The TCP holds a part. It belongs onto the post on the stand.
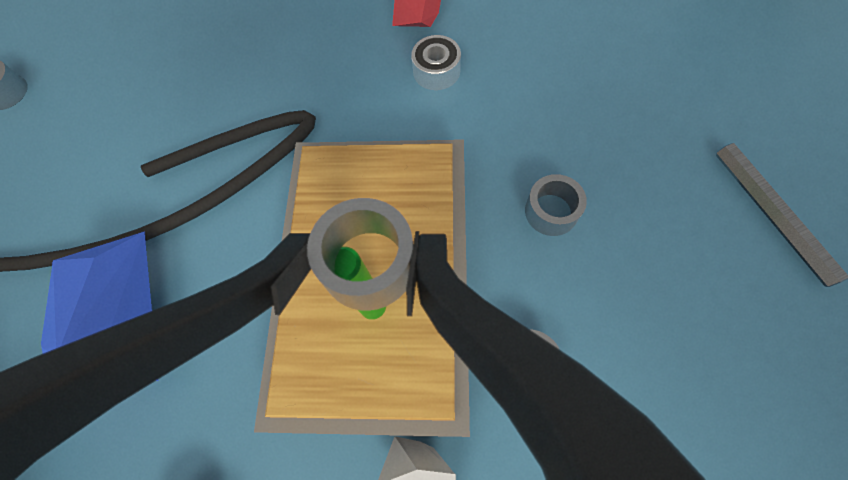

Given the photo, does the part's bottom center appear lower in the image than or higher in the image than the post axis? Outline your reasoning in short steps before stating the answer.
Bottom at [368, 264], post at [341, 263]
Gap along the axis ≈ 0.6 mm
Pushed straight on, it lands at [369, 265]
Its miss has a component of 2.9 px toward the bottom of the picture
Scale that way ≈ 3.76 px/mm
Offset = 2.9 / 3.76 = 0.8 mm
Answer: Lower
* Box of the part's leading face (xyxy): [322, 222, 415, 310]
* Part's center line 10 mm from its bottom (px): [362, 250]
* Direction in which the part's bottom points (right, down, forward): [0.03, 0.39, 0.92]
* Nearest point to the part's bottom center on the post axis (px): [340, 262]
